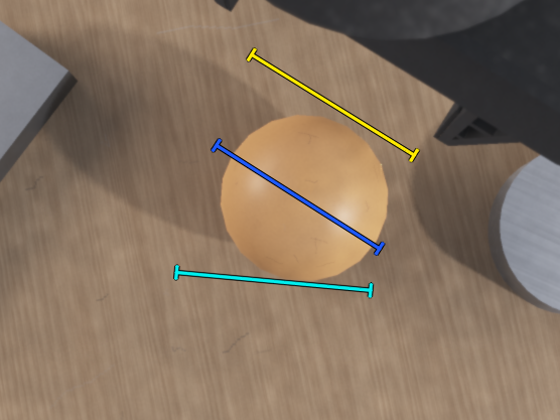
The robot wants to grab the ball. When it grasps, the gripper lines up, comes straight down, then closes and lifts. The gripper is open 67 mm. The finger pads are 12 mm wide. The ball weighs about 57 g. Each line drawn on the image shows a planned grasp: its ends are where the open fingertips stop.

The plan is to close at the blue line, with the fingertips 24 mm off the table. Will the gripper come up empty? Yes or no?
No
